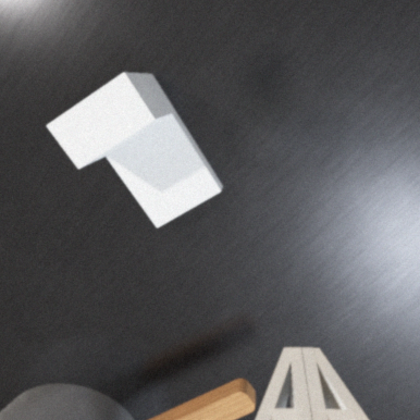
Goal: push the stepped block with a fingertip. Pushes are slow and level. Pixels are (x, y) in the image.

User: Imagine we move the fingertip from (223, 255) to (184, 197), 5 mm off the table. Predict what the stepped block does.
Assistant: It slides along with almost no turn.

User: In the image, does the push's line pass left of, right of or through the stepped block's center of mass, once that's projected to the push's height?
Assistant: Through it

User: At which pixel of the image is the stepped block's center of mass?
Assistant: (135, 138)

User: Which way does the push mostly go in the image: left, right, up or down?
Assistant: up
